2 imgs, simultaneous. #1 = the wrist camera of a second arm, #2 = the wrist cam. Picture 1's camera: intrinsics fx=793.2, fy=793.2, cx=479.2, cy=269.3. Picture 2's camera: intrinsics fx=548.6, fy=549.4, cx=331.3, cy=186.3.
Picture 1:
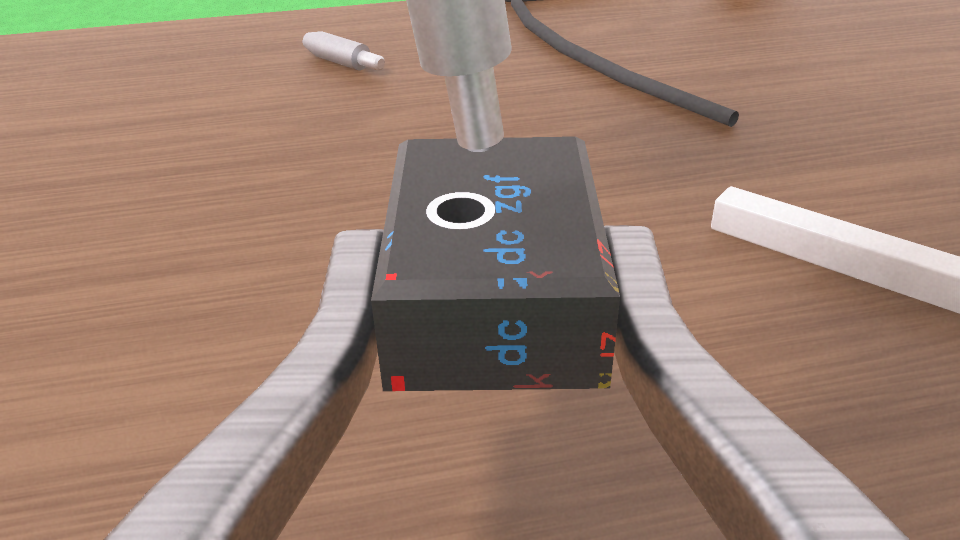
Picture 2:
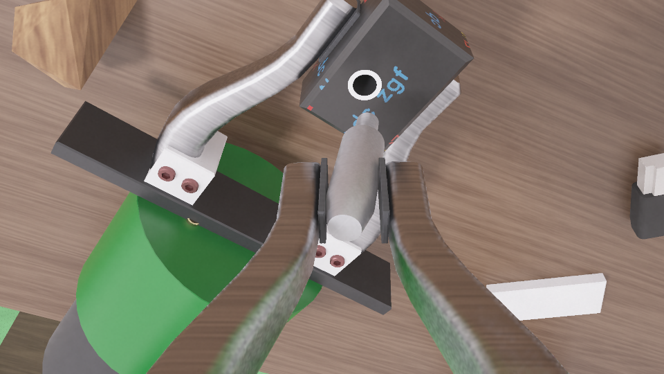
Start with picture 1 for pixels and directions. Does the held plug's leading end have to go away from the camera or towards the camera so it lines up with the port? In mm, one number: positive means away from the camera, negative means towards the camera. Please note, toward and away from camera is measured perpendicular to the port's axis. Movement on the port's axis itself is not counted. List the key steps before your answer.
Picture 1: tip at (481, 143), port at (460, 210)
Picture 2: tip at (368, 120), port at (364, 85)
Let g be the gap along the axis, d the offset away from picture 1's camera, and s the offset to the right in picture 1
s ≈ 2.8 mm
In picture 1 it looks 7.7 mm out along the axis: 0.85 g + 0.53 d - 0.01 s = 7.7
In picture 2 it looks 8.7 mm out along the axis: 0.48 g - 0.69 d + 0.55 s = 8.7
Solving: g = 10.9 mm, d = -2.8 mm
Answer: +2.8
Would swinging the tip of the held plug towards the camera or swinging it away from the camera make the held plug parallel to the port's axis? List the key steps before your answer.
If it were straight, the held plug would be seen about 63° from end-on
It's seen about 61° from end-on
Its rear end leans 63 - 61 = 2° towards the camera, so its tip points away from the camera
Answer: towards
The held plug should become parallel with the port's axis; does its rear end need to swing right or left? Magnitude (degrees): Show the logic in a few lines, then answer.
Tip at (481, 143)
10 mm back along its center line: (467, 63)
If it were straight, that would be at (480, 61)
The difference has a component of 13.0 px left
At about 9.14 px/mm, that's 13.0 / 9.14 = 1.4 mm
Its rear end leans asin(1.4 / 10) = 8° that way, so its tip points right
Answer: right, 8°
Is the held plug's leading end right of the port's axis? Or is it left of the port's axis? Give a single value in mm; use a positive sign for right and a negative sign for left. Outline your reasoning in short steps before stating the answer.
Tip at (481, 143), port at (460, 210)
Gap along the axis ≈ 10.9 mm
Pushed straight in, it lands at (483, 221)
Its miss has a component of 22.3 px right
Scale that way ≈ 7.9 px/mm
Offset = 22.3 / 7.9 = 2.8 mm
Answer: +2.8
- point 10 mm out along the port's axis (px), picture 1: (458, 139)
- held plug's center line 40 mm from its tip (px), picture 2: (345, 222)
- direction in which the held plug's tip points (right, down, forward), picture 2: [0.16, -0.58, 0.80]
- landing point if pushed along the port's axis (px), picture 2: (366, 98)
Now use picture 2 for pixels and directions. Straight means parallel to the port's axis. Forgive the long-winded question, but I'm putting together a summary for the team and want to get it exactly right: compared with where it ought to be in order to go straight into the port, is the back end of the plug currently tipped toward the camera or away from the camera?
Toward
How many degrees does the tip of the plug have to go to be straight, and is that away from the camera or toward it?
4°, toward the camera
